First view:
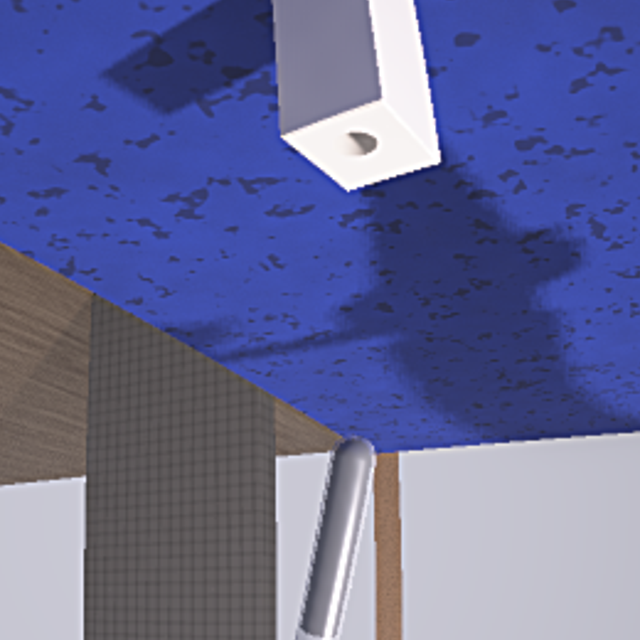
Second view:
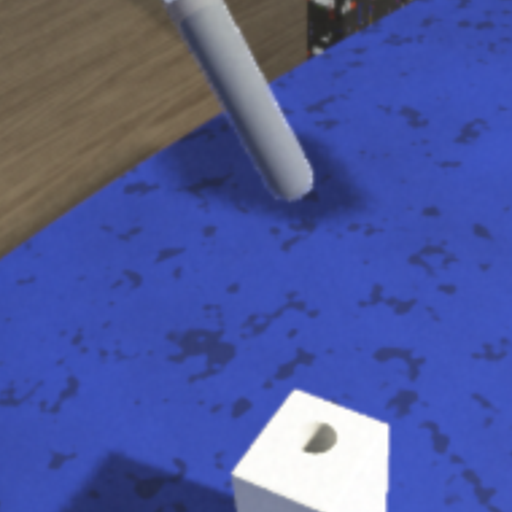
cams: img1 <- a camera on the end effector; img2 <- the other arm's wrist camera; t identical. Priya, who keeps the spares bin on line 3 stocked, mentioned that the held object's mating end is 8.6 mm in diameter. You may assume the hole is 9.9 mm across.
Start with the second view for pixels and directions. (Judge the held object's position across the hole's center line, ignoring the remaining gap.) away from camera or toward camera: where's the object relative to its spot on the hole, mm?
away from camera, 3.0 mm
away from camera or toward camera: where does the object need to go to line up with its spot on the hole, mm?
toward camera, 3.0 mm
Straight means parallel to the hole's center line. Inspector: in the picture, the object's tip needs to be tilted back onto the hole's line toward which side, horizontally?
Left
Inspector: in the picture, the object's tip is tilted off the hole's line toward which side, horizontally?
Right
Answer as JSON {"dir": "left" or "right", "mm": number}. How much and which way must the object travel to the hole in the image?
{"dir": "right", "mm": 1.5}
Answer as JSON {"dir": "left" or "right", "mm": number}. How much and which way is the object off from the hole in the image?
{"dir": "left", "mm": 1.5}
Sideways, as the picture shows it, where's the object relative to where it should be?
Too far left
